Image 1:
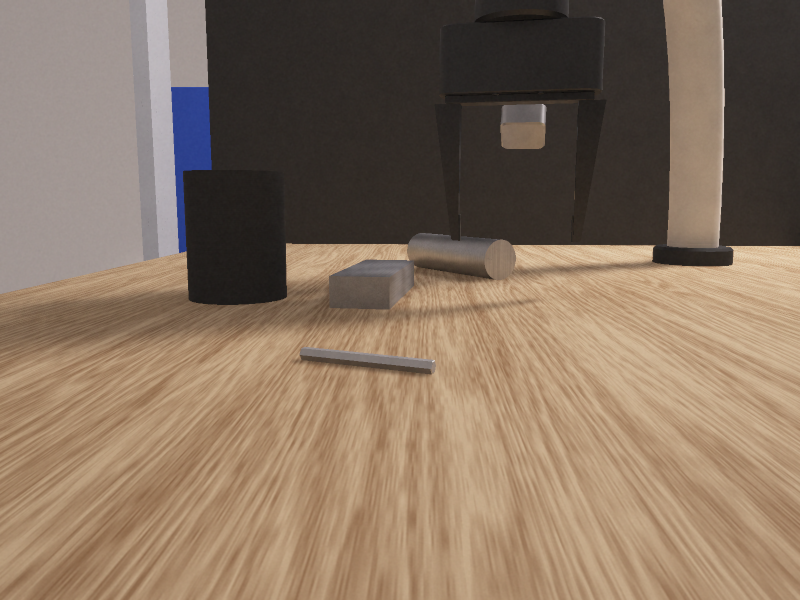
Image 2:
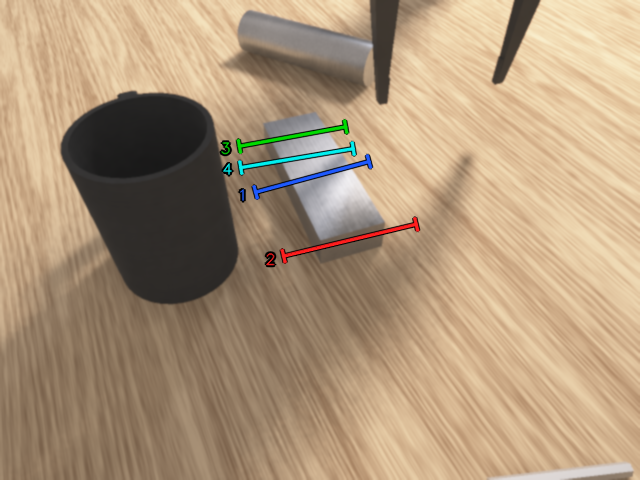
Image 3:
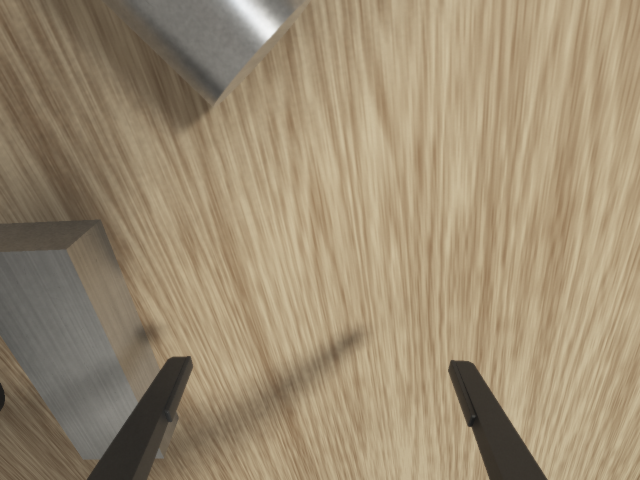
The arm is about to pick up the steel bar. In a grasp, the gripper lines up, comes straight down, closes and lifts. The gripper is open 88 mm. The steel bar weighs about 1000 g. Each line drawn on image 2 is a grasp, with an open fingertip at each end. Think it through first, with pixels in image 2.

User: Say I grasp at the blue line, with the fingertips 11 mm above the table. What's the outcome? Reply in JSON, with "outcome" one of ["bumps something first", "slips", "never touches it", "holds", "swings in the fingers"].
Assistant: Open fingertips: [255, 192] and [368, 161]
Way in: clear.
The fingers overlap it by 11 mm from their tips.
Width at the pads: 43 mm
Once gripped, the pads press on it head-on.
Weight: about 1000 g
Center of mass: [317, 180], 5 mm horizontally from the middle of where it's gripped
The pads can hold that.
Answer: {"outcome": "holds"}
